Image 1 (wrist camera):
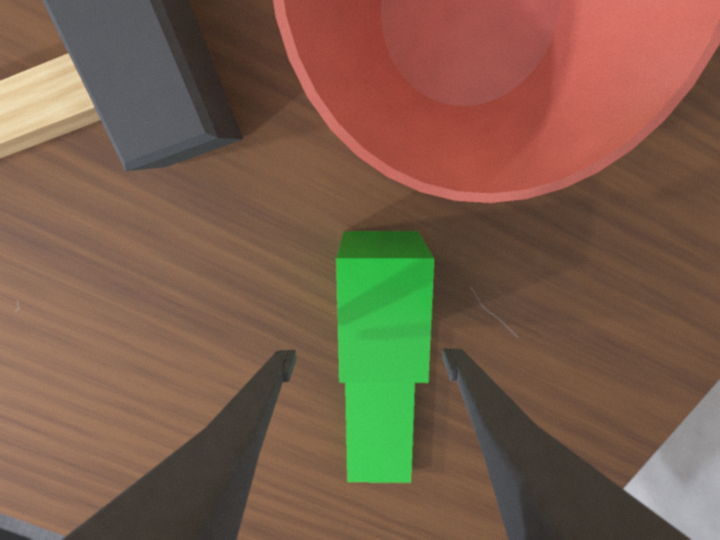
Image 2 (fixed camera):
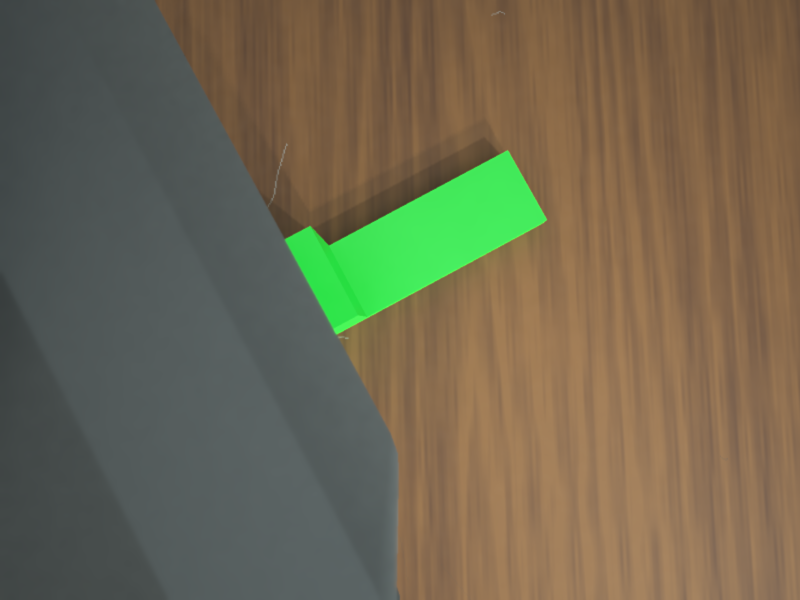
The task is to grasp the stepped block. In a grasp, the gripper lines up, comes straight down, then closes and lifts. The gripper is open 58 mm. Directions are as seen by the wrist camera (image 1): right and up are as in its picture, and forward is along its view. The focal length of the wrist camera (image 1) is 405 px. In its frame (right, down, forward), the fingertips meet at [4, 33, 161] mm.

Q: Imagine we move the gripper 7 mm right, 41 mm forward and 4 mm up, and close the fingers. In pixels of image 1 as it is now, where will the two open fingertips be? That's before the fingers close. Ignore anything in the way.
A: [322, 328] and [438, 327]

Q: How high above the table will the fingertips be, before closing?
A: 24 mm

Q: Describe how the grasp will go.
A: It's held firmly, and lifts cleanly.

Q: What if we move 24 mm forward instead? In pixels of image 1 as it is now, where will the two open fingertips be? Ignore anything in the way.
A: [304, 343] and [431, 342]
